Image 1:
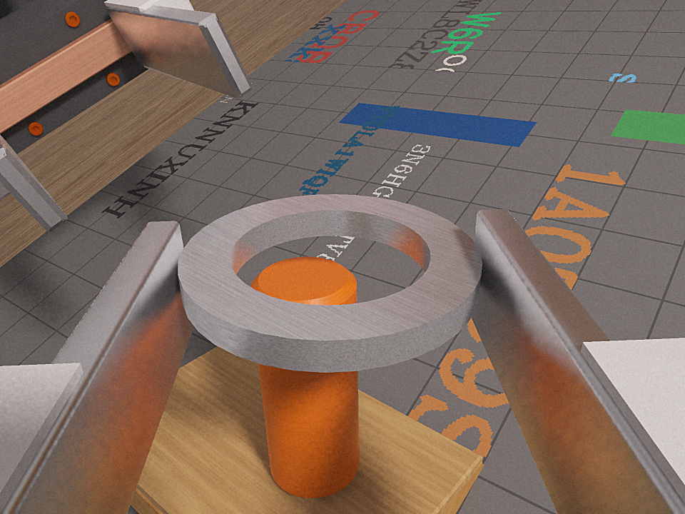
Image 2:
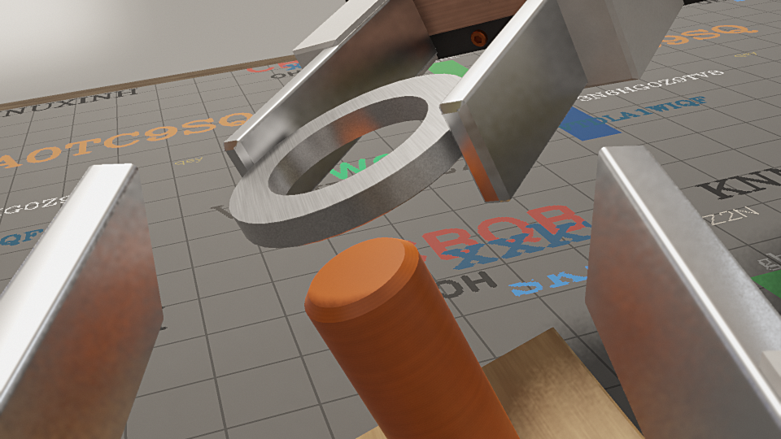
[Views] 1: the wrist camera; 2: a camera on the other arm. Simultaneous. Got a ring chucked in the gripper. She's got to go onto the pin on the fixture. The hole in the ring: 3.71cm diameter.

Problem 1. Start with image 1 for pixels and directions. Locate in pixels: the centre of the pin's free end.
[303, 277]

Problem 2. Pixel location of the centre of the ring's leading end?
[331, 278]

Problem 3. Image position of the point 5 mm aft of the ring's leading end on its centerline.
[330, 255]

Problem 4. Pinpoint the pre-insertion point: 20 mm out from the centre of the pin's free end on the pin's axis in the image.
[298, 196]

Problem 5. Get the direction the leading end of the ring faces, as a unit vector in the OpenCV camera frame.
[0.00, 0.88, 0.48]

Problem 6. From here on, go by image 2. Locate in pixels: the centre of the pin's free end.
[356, 271]

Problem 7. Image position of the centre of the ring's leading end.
[360, 167]

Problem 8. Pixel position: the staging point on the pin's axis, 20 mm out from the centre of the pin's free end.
[307, 189]

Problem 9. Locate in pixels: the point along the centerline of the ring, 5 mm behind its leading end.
[349, 147]

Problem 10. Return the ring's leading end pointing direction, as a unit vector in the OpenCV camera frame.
[0.44, 0.80, 0.41]

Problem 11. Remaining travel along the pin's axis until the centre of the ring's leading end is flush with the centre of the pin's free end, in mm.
10.8 mm

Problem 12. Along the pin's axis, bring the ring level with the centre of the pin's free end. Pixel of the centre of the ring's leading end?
[382, 208]

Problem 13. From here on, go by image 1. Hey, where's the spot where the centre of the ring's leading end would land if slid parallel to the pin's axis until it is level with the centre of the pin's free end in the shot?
[332, 325]

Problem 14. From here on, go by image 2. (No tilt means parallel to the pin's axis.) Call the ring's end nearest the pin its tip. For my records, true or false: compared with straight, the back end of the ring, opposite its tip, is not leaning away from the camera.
False

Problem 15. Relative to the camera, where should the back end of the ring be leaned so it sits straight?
Toward the camera

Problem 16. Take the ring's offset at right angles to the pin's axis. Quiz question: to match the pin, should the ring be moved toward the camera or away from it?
Toward it

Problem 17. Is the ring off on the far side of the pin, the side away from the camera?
Yes

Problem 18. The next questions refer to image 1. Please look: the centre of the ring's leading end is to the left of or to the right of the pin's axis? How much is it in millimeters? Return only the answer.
right, 5.9 mm

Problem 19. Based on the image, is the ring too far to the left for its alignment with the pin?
No

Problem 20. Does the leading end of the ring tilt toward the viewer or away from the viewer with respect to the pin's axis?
away

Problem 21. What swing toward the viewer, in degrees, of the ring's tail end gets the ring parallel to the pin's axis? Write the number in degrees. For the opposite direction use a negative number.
-2
